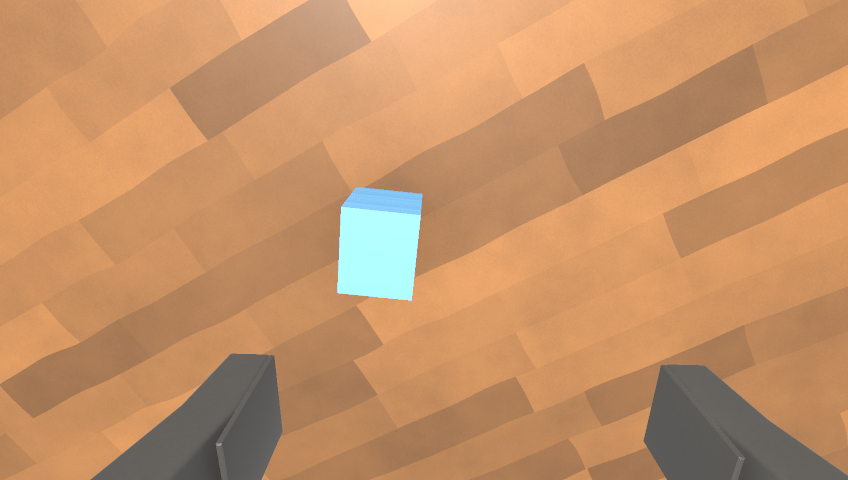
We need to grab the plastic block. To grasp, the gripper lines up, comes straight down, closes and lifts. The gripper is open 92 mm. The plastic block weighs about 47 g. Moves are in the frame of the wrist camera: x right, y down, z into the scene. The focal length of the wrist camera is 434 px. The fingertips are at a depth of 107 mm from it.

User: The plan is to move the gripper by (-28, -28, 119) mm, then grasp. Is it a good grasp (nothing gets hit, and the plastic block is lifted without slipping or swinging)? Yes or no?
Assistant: Yes

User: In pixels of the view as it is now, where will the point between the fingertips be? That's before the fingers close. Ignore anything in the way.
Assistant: (389, 261)

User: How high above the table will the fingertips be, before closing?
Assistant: 3 mm

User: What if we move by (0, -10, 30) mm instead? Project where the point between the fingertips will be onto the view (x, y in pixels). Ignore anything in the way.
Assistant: (455, 333)

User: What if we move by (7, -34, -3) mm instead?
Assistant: (494, 262)
